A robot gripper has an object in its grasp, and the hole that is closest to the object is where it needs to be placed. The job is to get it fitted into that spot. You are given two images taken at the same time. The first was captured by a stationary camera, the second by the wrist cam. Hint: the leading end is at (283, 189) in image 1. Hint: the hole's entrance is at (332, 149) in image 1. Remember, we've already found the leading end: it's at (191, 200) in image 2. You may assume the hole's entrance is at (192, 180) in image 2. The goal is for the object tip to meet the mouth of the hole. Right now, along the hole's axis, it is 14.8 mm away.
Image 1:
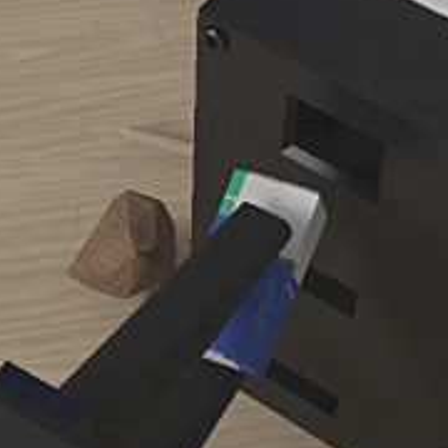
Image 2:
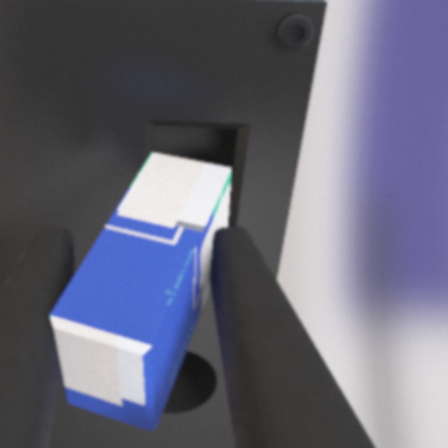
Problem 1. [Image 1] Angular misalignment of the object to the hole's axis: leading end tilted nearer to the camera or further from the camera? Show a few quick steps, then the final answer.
If it were straight, the object would be seen about 58° from end-on
It's seen about 75° from end-on
Its rear end leans 75 - 58 = 17° further from the camera, so its leading end points nearer to the camera
=> nearer
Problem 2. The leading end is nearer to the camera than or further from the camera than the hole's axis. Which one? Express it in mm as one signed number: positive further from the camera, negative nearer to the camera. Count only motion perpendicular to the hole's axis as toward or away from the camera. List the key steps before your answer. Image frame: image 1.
Image 1: leading end at (283, 189), hole at (332, 149)
Image 2: leading end at (191, 200), hole at (192, 180)
Let g be the gap along the axis, d the offset away from image 1's camera, and s the offset to the right in image 1
s ≈ -2.7 mm
In image 1 it looks 13.7 mm out along the axis: 0.83 g + 0.57 d = 13.7
In image 2 it looks -0.8 mm across the axis (right is positive): -0.84 d - 0.54 s = -0.8
Solving: g = 14.7 mm, d = 2.7 mm
=> 2.7
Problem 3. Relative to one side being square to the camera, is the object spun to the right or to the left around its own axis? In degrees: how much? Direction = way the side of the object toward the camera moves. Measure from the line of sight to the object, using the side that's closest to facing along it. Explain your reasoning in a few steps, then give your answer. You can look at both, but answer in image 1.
Across its leading end, its midline runs from (246, 178) to (321, 201)
Square to the camera, that would run from (246, 175) to (321, 204)
So it's rolled about 15° to the left
=> left, 15 deg
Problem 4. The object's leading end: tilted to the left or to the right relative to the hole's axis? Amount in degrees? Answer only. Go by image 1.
left, 18 deg
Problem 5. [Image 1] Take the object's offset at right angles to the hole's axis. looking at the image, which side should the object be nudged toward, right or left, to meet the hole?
right
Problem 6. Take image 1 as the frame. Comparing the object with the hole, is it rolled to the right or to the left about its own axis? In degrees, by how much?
left, 3 deg
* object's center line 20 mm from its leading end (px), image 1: (251, 270)
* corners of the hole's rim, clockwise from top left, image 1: (293, 102), (379, 148), (370, 196), (288, 150)
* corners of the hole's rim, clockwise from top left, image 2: (155, 129), (239, 132), (227, 226), (149, 223)
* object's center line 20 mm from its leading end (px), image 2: (154, 274)
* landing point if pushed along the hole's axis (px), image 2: (186, 165)
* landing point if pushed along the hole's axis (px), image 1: (319, 147)
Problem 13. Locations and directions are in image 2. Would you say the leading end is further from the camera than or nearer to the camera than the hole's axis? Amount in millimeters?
nearer, 3.7 mm
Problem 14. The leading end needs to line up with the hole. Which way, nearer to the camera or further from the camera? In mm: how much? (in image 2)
further, 3.7 mm
